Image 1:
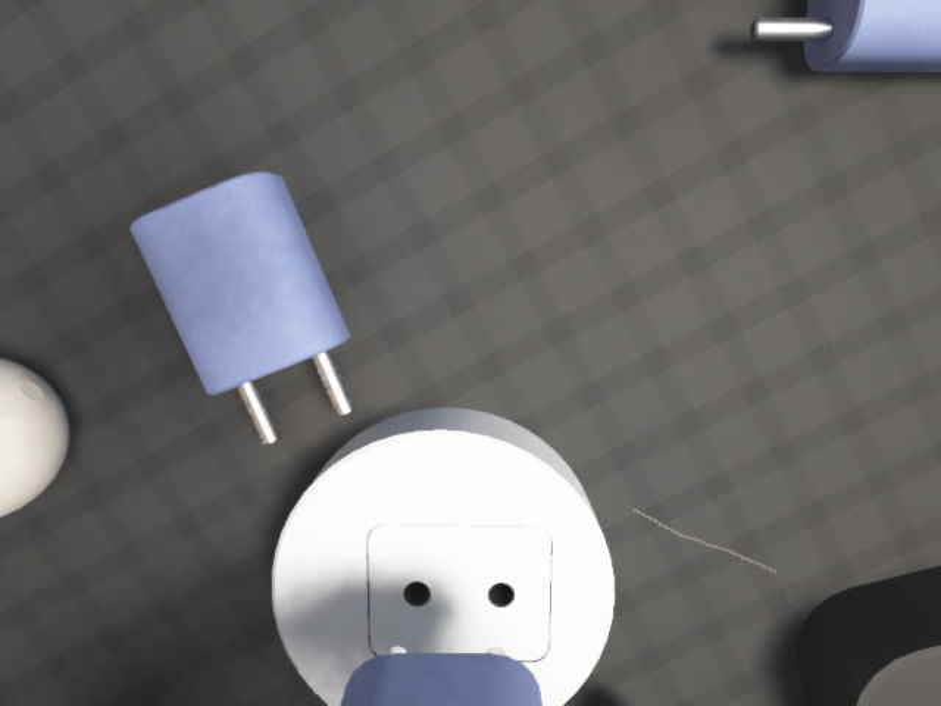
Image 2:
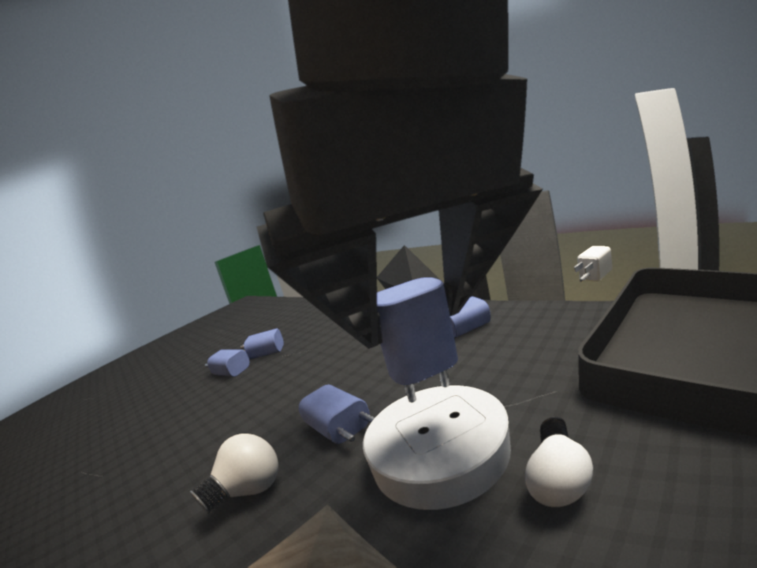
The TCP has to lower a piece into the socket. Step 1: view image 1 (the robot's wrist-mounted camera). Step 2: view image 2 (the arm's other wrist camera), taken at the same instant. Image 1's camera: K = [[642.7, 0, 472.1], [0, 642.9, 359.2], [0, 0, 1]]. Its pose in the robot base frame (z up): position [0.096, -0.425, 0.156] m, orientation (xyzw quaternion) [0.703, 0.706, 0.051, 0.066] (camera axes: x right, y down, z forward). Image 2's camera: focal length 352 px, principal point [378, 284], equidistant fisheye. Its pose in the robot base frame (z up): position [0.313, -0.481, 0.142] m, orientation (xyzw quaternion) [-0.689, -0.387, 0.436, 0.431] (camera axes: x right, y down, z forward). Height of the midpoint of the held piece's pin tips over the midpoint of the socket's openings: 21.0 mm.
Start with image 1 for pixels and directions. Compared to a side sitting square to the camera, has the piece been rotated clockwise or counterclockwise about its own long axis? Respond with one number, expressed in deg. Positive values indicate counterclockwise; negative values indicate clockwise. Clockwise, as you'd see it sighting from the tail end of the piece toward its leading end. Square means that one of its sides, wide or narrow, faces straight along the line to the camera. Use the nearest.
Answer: 4

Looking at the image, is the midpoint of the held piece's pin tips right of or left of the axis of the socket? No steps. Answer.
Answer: left

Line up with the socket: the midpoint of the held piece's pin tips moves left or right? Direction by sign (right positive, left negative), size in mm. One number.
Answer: 1.4

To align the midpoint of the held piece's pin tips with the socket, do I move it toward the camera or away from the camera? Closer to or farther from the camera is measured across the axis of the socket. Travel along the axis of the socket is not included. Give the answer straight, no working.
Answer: toward

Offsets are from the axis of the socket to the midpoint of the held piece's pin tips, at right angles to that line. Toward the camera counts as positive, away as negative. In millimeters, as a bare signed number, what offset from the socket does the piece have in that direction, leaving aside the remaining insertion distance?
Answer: -0.9

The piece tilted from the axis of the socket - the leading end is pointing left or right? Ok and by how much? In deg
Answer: left, 1 degree
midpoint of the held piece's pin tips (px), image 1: [447, 655]
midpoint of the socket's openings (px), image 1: [459, 594]
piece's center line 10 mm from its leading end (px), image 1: [444, 690]
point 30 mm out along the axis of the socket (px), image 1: [452, 682]
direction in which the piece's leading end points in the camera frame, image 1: [0.00, -0.16, 0.99]
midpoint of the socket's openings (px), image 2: [439, 422]
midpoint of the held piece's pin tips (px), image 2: [429, 393]
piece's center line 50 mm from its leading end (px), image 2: [408, 301]
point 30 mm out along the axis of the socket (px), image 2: [427, 376]
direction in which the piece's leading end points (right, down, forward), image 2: [0.25, 0.94, 0.24]
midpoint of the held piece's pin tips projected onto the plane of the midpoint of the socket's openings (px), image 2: [437, 424]
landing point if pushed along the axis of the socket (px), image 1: [452, 597]

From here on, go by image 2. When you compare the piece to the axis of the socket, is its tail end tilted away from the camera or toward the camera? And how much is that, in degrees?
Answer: 0 degrees

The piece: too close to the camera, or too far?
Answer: Too close

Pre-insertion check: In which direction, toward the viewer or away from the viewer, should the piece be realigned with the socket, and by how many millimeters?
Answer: Away from the viewer, 1.2 mm
